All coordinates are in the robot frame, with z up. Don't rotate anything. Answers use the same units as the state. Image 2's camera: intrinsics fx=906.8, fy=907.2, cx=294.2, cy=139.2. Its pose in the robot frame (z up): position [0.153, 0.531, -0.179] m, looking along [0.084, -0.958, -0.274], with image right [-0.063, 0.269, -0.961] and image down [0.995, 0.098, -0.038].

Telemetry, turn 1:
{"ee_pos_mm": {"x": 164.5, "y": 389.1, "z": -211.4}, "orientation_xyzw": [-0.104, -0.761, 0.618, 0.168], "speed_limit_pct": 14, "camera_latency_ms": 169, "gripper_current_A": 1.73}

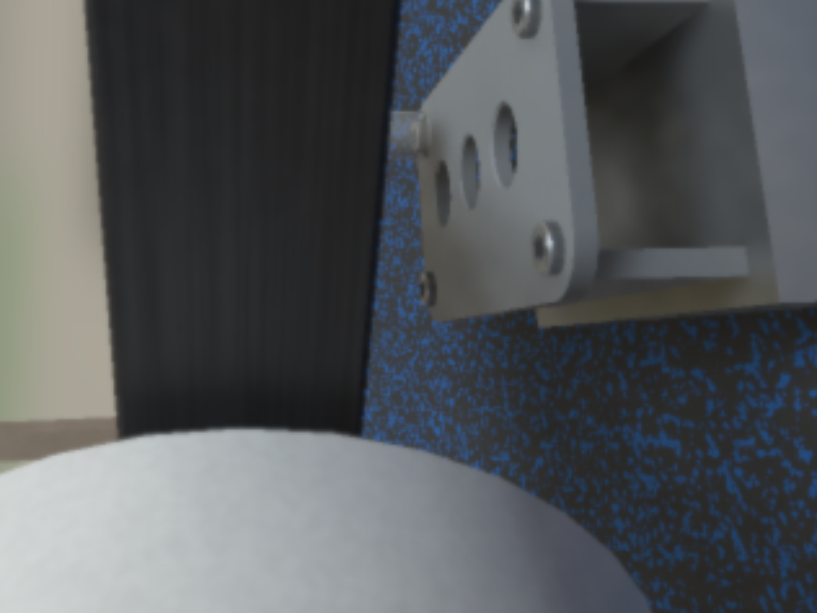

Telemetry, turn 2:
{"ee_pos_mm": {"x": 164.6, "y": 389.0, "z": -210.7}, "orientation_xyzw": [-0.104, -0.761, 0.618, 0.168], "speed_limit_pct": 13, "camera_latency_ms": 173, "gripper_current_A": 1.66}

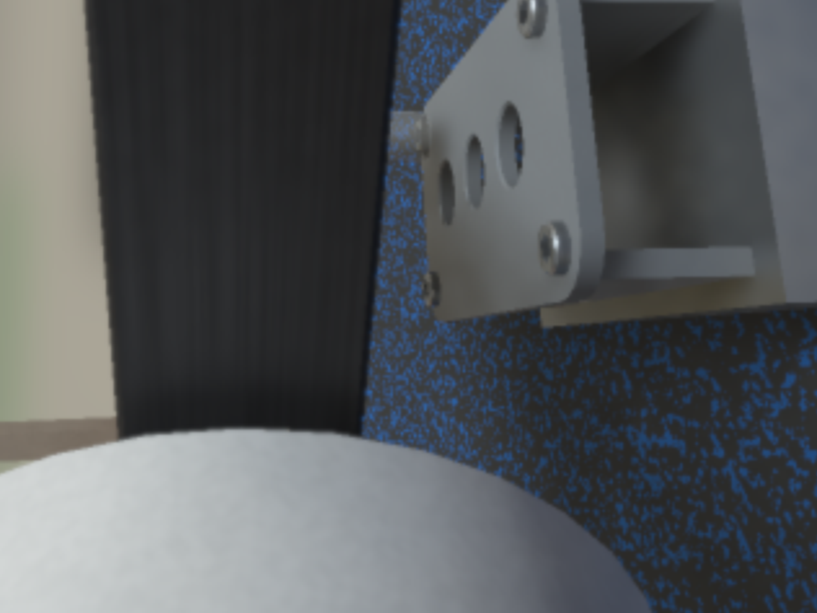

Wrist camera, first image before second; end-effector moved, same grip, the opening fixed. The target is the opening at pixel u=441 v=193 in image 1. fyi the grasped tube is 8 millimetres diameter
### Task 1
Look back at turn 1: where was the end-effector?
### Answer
{"x": 164.5, "y": 389.1, "z": -211.4}
